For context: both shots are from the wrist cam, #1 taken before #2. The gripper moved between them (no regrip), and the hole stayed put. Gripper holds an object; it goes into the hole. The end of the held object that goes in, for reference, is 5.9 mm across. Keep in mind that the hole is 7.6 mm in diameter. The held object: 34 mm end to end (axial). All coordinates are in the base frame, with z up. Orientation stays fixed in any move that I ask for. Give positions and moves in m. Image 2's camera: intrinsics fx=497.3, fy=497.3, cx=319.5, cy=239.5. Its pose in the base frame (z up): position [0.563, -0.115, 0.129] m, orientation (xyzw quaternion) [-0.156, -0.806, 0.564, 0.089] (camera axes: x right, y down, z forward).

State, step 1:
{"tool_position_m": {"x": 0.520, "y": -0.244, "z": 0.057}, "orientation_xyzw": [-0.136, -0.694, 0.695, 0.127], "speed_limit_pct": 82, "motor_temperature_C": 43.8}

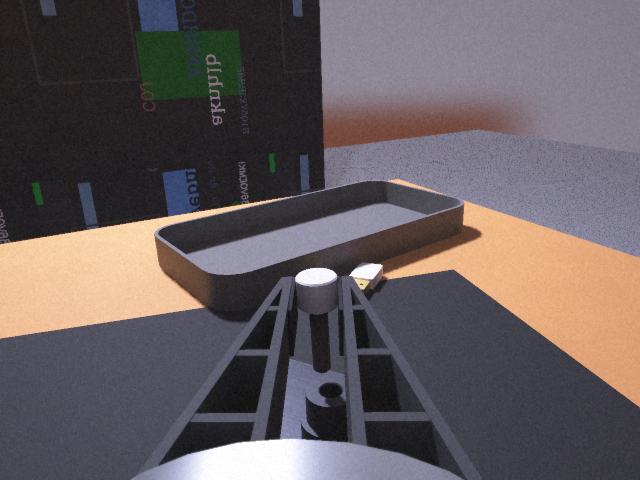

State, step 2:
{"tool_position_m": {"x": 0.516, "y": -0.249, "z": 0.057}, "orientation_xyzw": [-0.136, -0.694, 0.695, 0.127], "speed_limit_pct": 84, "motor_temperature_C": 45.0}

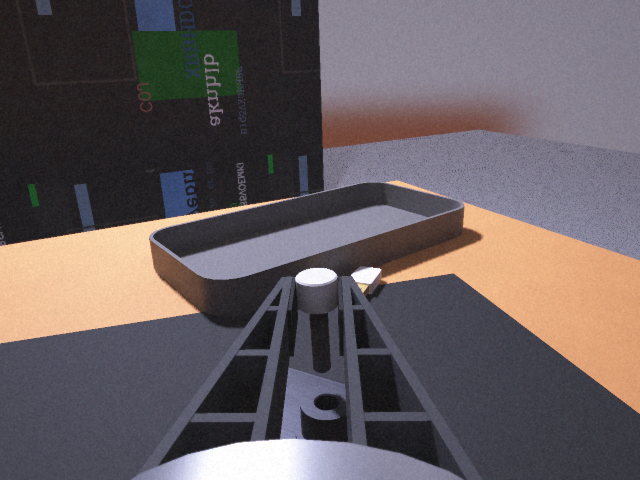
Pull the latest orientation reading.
[-0.136, -0.694, 0.695, 0.127]

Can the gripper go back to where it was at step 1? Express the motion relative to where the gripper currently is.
{"x": 0.004, "y": 0.005, "z": 0.000}
